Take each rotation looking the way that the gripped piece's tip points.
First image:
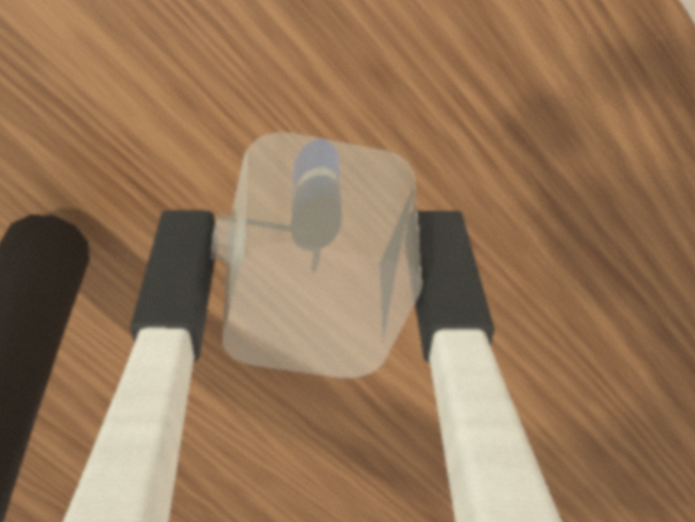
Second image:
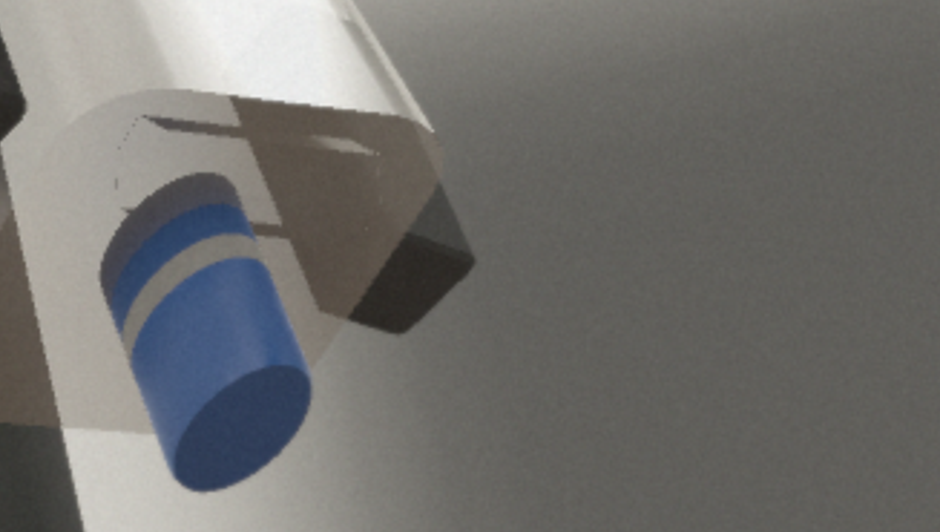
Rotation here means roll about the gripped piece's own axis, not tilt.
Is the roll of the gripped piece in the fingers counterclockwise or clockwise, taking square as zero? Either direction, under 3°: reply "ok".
Clockwise
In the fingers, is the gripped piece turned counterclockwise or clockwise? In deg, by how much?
Clockwise, 13°
